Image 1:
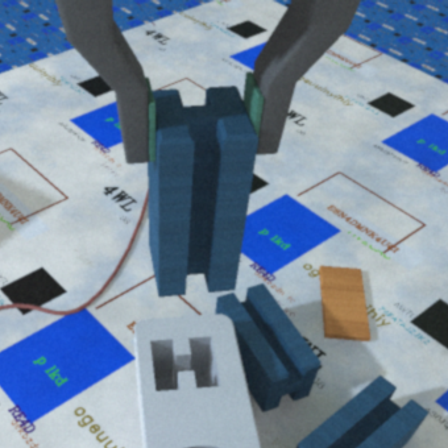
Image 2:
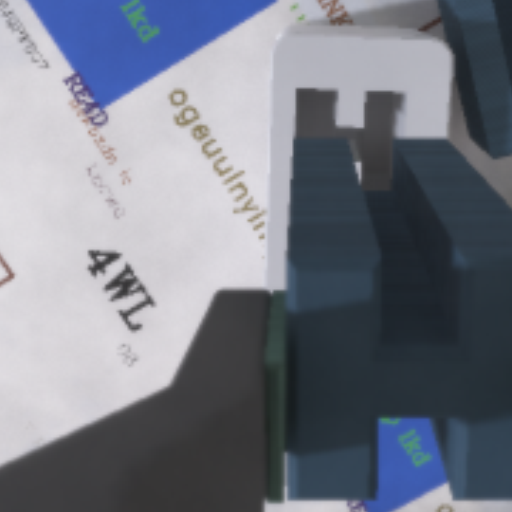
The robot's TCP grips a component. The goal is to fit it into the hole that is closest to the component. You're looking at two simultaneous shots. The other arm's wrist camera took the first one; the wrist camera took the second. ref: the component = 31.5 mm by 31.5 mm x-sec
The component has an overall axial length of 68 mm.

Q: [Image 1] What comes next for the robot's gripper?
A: Turn the component 2° clockwise, as seen from its back end. Then push it straight in.
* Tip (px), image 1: [190, 269]
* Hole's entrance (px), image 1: [184, 362]
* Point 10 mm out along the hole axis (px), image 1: [185, 350]
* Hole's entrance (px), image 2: [349, 144]
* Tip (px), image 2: [368, 210]
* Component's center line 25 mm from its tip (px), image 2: [381, 253]
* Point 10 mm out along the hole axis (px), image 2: [351, 152]
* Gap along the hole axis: 64 mm
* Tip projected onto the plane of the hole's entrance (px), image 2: [349, 144]
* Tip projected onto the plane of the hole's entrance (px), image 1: [185, 362]
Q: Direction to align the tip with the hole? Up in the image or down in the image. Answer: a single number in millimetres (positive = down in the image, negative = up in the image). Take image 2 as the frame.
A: 0
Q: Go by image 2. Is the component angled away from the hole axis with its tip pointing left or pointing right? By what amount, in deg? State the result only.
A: 0°
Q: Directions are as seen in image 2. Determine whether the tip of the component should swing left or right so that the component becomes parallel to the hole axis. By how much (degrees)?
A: 0°
